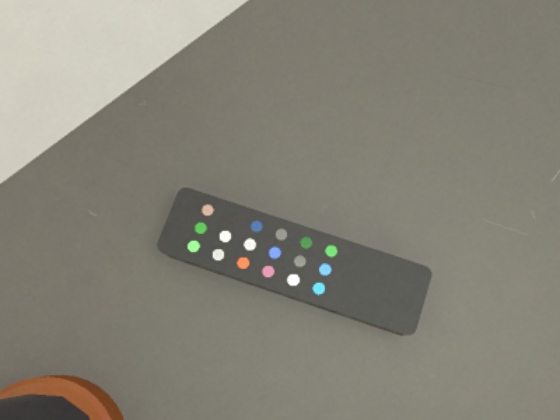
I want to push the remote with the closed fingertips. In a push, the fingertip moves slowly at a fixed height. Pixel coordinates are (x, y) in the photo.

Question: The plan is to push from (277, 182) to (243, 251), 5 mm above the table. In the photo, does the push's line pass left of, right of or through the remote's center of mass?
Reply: Left of it

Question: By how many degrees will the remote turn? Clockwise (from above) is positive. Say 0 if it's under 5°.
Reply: -22
